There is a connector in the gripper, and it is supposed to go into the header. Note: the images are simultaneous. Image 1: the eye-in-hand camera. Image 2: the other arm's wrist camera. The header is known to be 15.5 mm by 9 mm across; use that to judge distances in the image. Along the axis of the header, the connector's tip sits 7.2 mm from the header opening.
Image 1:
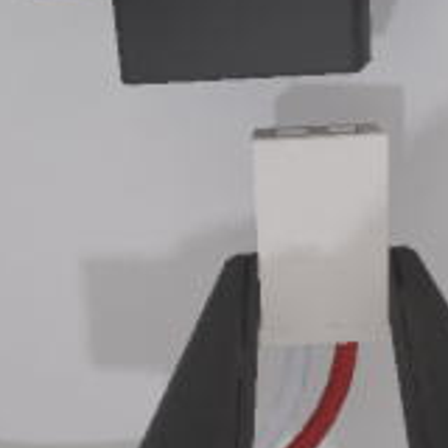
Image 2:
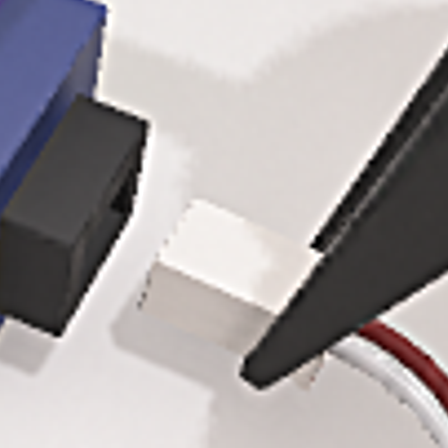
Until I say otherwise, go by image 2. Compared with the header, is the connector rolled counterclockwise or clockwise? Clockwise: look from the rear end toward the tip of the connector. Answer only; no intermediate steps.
clockwise
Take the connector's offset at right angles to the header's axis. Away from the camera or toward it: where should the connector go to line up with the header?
Toward it
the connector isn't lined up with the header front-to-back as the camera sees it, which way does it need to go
forward, toward the camera
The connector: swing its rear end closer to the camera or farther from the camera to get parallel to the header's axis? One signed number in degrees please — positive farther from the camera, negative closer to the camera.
0
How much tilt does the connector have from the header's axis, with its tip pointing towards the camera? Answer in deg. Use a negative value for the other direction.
0
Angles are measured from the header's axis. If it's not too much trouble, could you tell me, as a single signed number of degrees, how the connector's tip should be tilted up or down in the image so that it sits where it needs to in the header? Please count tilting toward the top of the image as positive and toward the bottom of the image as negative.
-2°
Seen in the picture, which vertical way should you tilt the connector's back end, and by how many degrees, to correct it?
Up, 2°
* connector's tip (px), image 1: [317, 130]
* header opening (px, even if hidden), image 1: [254, 73]
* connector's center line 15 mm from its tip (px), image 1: [320, 254]
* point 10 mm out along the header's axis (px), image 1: [260, 165]
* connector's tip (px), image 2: [166, 253]
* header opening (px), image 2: [105, 231]
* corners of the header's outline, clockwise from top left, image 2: [133, 165], [124, 214], [76, 296], [84, 248]
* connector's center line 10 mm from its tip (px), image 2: [235, 283]
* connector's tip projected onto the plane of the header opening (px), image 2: [117, 232]
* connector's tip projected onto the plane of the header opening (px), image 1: [314, 67]
